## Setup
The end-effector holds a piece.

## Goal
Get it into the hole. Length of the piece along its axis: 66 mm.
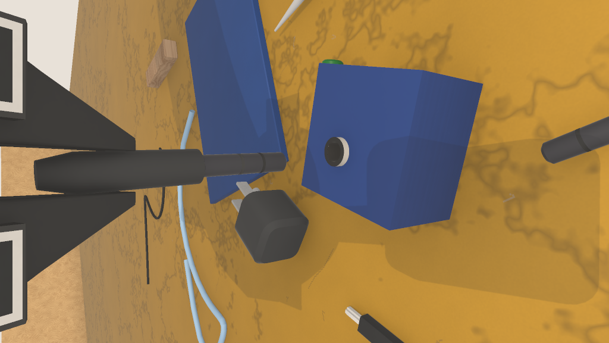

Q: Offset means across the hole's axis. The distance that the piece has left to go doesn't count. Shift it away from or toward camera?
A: Toward
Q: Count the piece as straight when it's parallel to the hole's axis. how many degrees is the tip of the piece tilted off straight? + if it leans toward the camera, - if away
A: -4°
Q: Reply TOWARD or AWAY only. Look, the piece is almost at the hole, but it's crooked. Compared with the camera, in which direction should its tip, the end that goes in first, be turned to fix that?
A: TOWARD
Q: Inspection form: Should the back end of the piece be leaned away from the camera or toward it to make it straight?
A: The back end should be leaned 4° away from the camera.
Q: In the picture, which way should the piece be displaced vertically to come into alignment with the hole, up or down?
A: Up
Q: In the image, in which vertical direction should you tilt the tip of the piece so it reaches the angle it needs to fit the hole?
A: Down
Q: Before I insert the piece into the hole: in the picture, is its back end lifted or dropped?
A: Dropped
